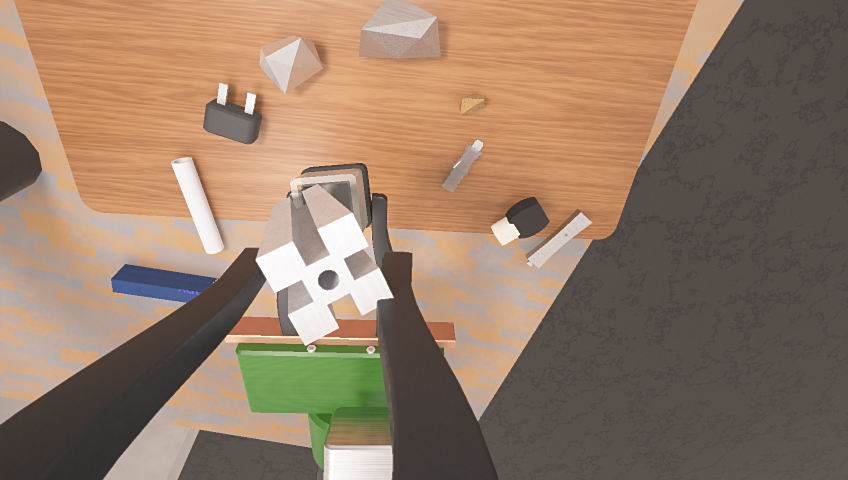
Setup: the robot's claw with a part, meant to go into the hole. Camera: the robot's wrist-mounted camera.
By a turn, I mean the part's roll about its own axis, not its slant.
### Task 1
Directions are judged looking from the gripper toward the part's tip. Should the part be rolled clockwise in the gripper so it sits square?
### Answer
Yes
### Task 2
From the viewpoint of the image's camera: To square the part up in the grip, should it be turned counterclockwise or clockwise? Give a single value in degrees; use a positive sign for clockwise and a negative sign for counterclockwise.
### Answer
25.9
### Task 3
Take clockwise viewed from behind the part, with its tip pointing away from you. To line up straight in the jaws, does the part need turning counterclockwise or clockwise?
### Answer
Clockwise
